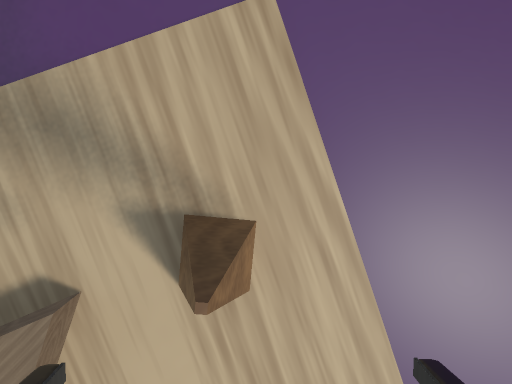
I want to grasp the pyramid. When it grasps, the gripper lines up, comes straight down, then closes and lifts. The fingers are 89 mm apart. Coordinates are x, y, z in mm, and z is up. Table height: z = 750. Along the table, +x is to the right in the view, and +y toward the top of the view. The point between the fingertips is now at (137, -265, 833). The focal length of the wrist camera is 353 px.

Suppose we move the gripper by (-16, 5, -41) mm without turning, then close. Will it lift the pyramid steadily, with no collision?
Yes

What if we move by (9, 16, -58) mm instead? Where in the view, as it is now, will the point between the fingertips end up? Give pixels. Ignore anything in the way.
(263, 252)
